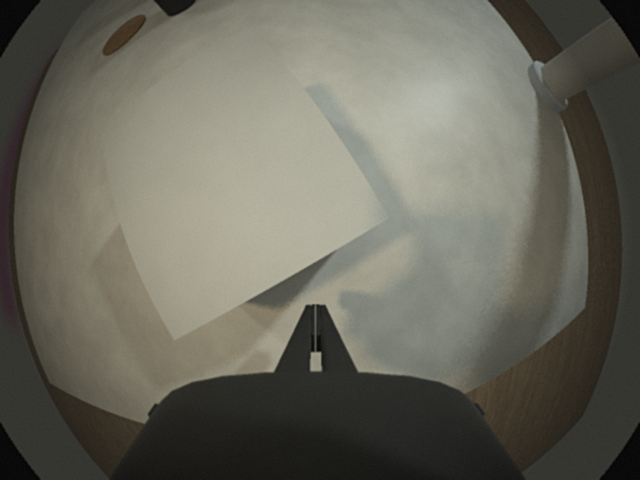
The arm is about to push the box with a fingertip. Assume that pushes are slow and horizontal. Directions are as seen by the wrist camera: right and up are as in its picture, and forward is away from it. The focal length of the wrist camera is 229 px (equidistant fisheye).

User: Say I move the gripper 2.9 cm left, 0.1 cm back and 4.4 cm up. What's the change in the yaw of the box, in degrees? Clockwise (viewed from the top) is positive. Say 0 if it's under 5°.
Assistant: 0

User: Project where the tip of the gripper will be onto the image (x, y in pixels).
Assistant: (266, 237)

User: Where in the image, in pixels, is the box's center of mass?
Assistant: (229, 178)

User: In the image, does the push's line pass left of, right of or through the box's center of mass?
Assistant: Through it

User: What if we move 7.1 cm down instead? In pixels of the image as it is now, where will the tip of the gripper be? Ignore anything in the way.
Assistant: (316, 403)
